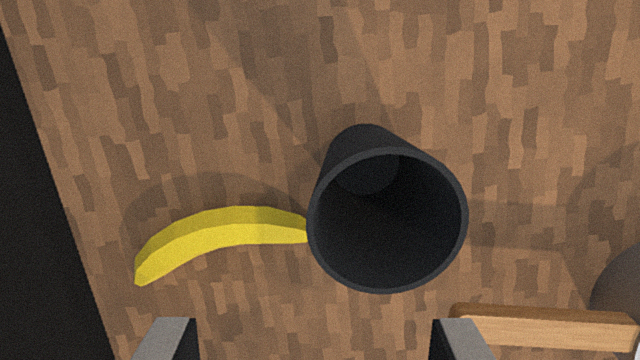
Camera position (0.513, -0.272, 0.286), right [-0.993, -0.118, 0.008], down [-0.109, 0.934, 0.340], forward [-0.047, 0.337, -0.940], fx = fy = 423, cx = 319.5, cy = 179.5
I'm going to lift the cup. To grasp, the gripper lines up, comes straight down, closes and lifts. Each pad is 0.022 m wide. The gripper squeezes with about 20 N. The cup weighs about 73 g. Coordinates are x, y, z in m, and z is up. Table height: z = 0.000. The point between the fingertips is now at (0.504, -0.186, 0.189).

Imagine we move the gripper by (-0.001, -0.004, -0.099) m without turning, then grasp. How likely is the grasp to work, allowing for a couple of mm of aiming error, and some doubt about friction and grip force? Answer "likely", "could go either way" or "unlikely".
likely

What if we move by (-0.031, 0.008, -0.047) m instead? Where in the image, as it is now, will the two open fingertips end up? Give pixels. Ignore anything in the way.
(307, 287) and (470, 288)

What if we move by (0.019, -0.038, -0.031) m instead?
(166, 179) and (369, 180)
